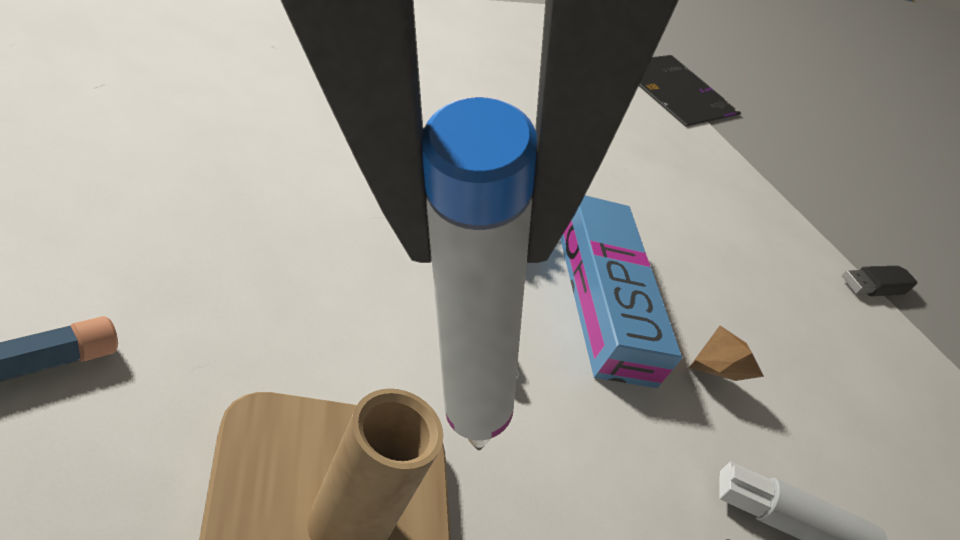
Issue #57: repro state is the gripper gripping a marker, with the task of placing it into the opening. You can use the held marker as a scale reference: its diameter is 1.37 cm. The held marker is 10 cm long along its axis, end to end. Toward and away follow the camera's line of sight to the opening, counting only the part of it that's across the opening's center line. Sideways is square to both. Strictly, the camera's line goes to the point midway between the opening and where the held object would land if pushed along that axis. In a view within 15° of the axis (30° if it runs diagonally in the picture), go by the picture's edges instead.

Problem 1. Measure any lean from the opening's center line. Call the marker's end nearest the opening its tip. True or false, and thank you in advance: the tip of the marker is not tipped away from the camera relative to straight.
False
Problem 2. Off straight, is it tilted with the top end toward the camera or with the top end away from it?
Top toward
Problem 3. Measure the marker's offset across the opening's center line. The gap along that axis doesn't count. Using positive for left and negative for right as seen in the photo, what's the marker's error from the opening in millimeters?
-17.6 mm
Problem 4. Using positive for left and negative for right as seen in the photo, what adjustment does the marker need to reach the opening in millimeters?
+17.6 mm
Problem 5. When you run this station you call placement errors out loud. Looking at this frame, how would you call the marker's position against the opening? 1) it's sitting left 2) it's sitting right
2
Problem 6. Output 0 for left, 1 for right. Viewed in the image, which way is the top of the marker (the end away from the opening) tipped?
0
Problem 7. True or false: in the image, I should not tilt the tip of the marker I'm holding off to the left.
False
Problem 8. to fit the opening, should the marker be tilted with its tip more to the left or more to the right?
left
